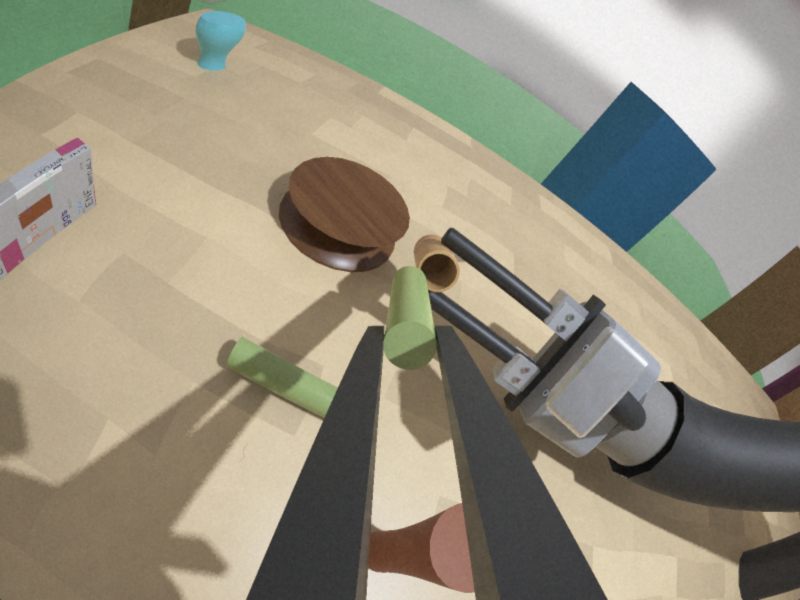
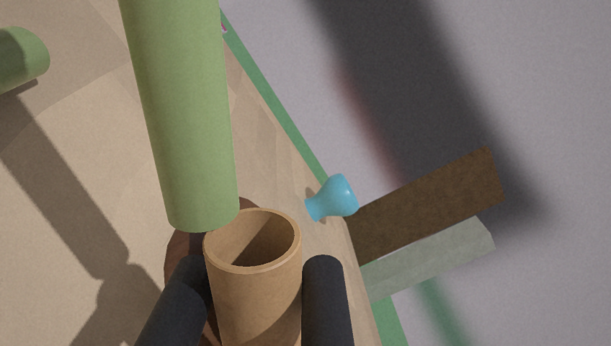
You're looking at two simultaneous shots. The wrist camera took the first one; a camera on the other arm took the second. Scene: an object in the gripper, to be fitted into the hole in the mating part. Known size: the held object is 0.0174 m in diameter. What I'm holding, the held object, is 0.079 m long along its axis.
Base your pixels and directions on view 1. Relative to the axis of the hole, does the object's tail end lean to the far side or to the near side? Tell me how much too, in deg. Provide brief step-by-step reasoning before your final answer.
If it were straight, the object would be seen about 17° from end-on
It's seen about 15° from end-on
Its tail end leans 17 - 15 = 2° to the near side, so its tip points to the far side
=> near side, 2 degrees
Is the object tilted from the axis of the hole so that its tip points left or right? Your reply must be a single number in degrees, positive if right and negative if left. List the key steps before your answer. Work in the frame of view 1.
Tip at (409, 282)
50 mm back along its center line: (409, 315)
If it were straight, that would be at (412, 318)
The difference has a component of 1.9 px left
At about 2.54 px/mm, that's 1.9 / 2.54 = 0.7 mm
Its tail end leans asin(0.7 / 50) = 1° that way, so its tip points right
=> 1
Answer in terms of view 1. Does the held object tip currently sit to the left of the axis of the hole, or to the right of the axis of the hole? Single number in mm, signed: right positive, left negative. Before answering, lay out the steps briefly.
Tip at (409, 282), hole at (438, 271)
Gap along the axis ≈ 0.4 mm
Pushed straight in, it lands at (409, 282)
Its miss has a component of 30.7 px left
Scale that way ≈ 1.95 px/mm
Offset = 30.7 / 1.95 = 15.7 mm
=> -15.7
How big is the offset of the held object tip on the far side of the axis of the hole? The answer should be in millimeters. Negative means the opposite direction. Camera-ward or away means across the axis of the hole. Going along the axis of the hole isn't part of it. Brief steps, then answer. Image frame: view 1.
View 1: tip at (409, 282), hole at (438, 271)
View 2: tip at (204, 210), hole at (252, 235)
Let g be the gap along the axis, d the offset away from view 1's camera, and s the offset to the right in view 1
s ≈ -15.8 mm
In view 1 it looks 0.0 mm out along the axis: 0.28 g + 0.95 d + 0.14 s = 0.0
In view 2 it looks 7.6 mm out along the axis: 0.76 g - 0.39 d - 0.52 s = 7.6
Solving: g = 0.3 mm, d = 2.2 mm
=> 2.2
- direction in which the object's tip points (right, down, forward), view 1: [0.02, -0.30, 0.95]
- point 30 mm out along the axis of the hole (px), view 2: (239, 109)
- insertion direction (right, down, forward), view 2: [0.00, 0.86, 0.51]
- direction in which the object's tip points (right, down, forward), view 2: [-0.01, 0.88, 0.48]
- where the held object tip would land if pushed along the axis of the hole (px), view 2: (204, 211)
